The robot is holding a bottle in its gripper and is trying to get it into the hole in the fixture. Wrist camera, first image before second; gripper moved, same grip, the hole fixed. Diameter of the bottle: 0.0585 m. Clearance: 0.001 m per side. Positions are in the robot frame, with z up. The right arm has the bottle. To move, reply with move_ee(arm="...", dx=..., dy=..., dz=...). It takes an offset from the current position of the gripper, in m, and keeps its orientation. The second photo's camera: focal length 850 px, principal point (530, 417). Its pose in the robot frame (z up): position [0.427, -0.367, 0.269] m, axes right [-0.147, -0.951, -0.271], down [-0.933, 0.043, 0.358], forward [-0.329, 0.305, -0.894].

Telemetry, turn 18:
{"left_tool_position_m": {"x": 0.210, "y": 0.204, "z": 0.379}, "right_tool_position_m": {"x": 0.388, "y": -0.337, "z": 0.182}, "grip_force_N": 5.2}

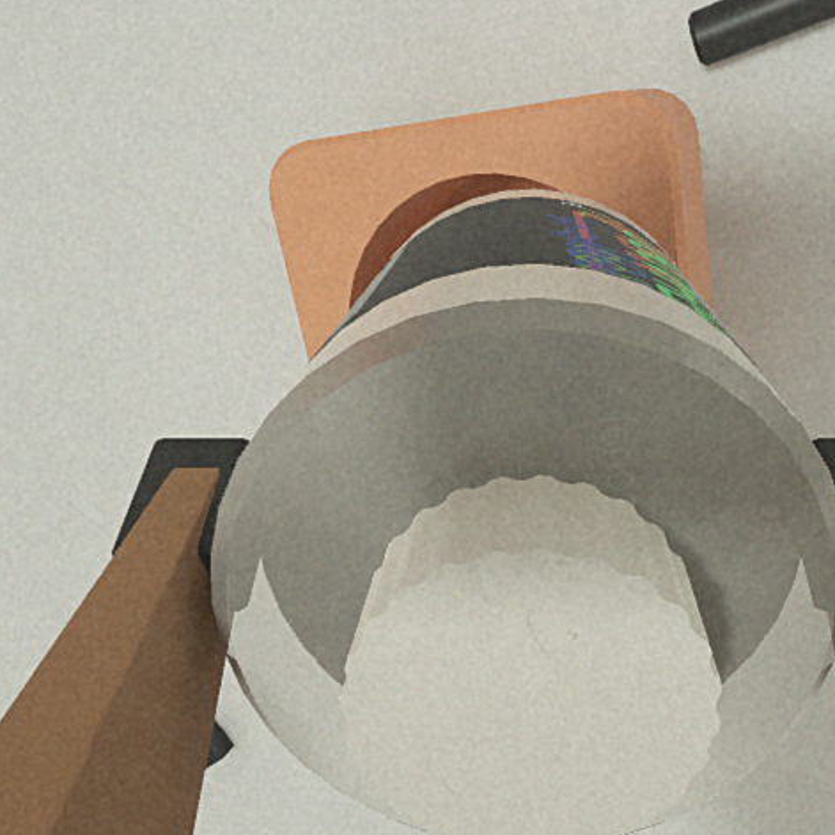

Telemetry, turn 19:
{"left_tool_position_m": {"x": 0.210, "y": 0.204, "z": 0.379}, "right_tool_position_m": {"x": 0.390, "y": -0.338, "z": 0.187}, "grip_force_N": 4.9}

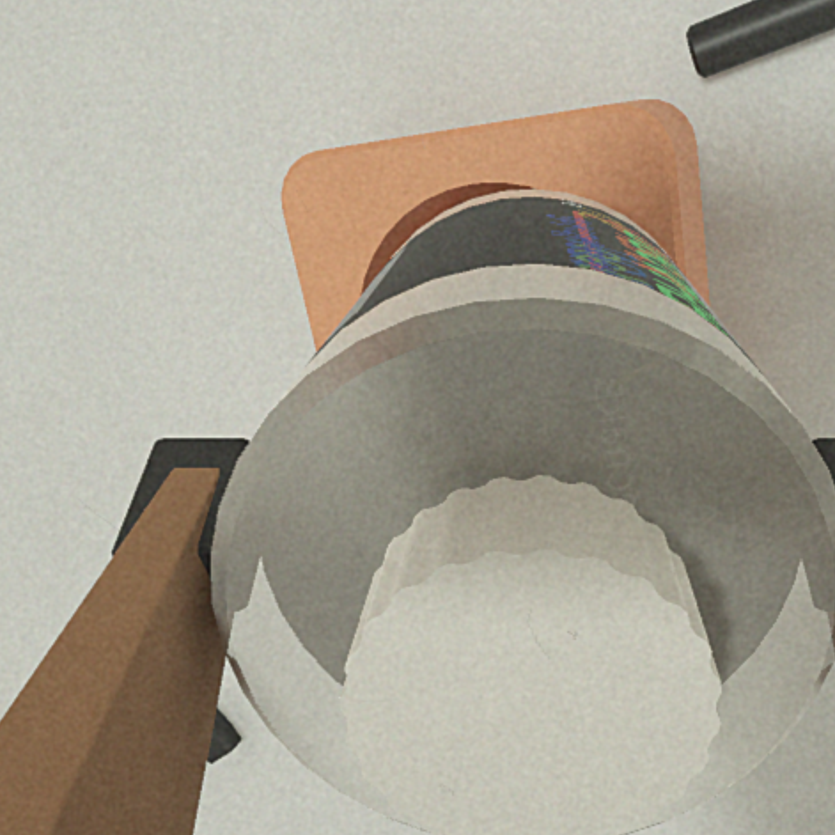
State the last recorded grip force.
4.9 N
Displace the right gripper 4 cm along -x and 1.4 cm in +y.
move_ee(arm="right", dx=-0.040, dy=0.014, dz=0.000)
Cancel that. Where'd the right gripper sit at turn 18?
{"x": 0.388, "y": -0.337, "z": 0.182}
